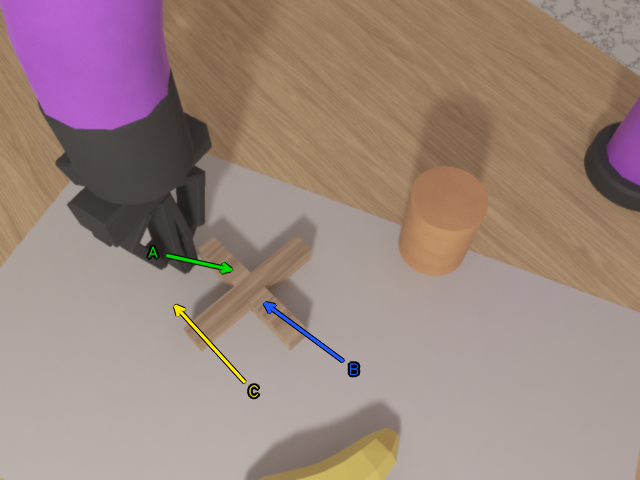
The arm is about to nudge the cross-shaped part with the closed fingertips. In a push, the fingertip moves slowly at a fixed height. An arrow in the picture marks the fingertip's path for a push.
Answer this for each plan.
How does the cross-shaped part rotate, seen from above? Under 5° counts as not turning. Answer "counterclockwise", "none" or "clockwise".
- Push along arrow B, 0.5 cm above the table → none
